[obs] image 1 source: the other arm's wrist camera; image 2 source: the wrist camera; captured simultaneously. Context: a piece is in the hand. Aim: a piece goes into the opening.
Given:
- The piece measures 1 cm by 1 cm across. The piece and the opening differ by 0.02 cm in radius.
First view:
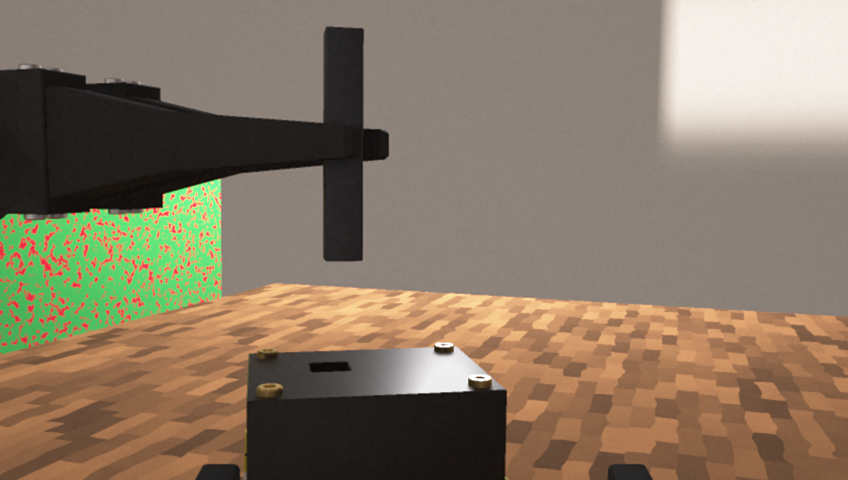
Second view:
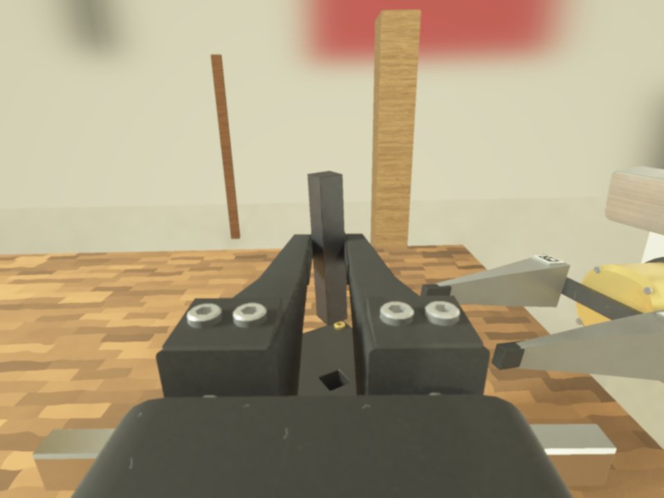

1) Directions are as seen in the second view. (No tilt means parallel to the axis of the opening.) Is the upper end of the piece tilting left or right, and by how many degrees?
Left, 2 degrees
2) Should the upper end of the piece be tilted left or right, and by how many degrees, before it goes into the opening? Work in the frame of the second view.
Right, 2 degrees
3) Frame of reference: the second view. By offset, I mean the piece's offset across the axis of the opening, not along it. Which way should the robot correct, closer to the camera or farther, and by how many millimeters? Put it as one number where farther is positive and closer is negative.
-3.4 mm
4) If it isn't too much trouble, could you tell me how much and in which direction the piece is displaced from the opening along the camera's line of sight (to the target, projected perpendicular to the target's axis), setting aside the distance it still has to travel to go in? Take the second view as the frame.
3.4 mm away from the camera
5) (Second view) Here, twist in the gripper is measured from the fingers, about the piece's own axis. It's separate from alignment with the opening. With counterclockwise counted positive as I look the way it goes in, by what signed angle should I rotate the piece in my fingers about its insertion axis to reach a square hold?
-30°
